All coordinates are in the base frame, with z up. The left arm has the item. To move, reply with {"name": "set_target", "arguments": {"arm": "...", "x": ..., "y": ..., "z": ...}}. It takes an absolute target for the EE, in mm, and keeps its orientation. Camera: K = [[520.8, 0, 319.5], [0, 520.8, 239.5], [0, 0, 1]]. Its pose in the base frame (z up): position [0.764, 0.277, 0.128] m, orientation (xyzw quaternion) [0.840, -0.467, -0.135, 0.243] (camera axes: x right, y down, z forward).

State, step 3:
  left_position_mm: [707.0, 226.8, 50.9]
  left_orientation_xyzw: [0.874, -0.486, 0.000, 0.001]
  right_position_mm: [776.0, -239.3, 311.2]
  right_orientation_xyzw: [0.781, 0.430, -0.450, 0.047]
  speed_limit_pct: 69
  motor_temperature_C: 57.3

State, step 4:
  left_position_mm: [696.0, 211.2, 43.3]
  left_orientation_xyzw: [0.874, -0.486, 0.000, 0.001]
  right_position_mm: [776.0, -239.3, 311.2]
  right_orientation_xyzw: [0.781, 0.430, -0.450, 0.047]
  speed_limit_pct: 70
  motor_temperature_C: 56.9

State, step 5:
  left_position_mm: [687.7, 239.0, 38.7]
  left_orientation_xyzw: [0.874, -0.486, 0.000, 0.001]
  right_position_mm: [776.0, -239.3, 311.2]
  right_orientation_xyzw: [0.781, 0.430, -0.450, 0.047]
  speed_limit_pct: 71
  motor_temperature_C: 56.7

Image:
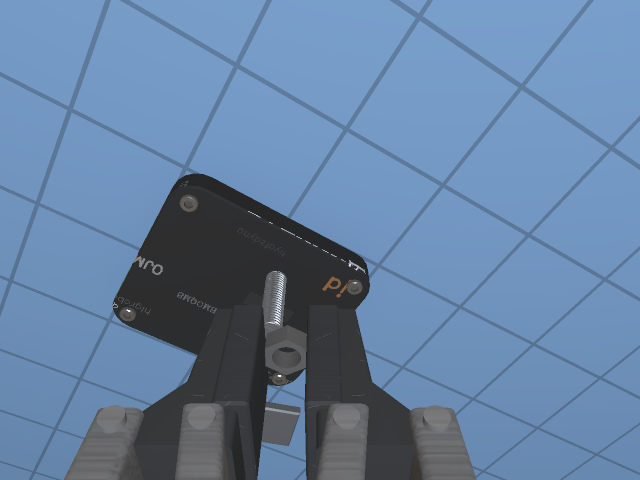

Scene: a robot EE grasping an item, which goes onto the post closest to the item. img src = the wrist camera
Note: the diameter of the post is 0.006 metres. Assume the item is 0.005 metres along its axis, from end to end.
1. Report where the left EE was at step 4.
[696.0, 211.2, 43.3]
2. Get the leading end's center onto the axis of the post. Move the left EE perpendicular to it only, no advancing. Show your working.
Now at [687.7, 239.0, 38.7]
Move by [-5.0, 2.6, 0.0]
x: 687.7 - 5.0 = 682.7
y: 239.0 + 2.6 = 241.6
z: 38.7 + 0.0 = 38.7
Answer: {"name": "set_target", "arguments": {"arm": "left", "x": 682.7, "y": 241.6, "z": 38.7}}
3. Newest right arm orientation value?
[0.781, 0.430, -0.450, 0.047]
